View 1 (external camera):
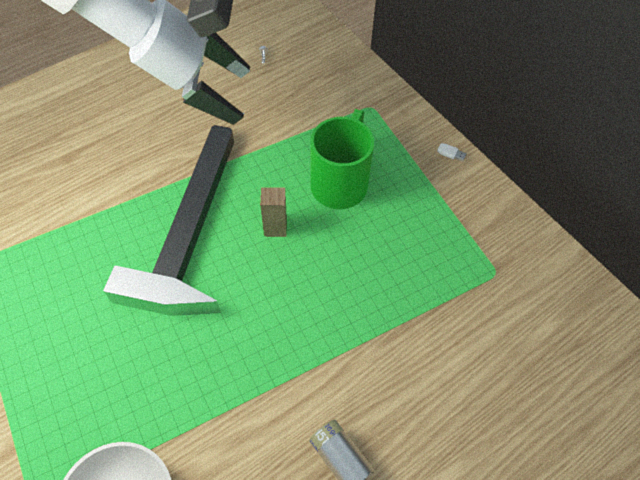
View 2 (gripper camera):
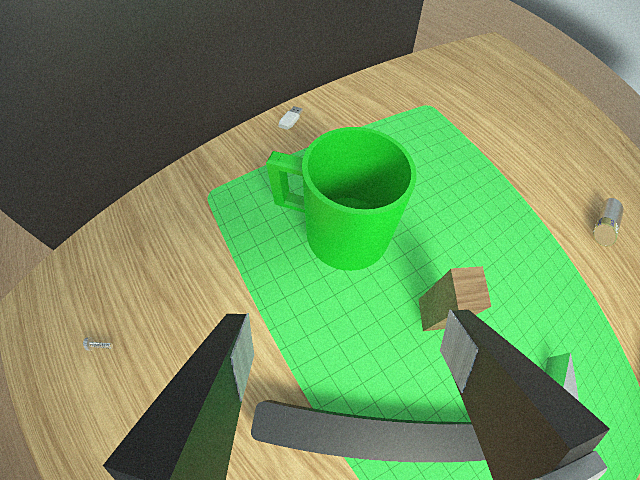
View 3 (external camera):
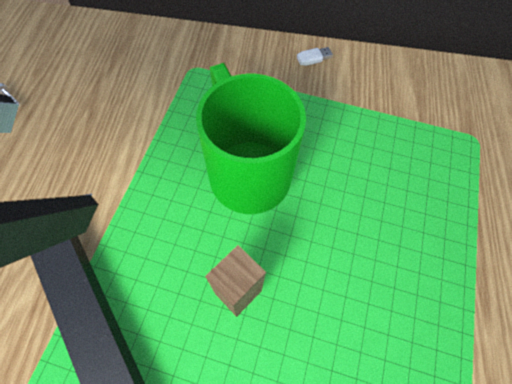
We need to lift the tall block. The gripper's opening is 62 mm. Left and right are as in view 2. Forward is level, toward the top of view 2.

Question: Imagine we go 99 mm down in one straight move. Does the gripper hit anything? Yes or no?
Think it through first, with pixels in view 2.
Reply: Path of the gripper's tip: [351, 336] to [334, 359]
Height above the table: 136 mm to 37 mm
Nothing is in the way.
Answer: No
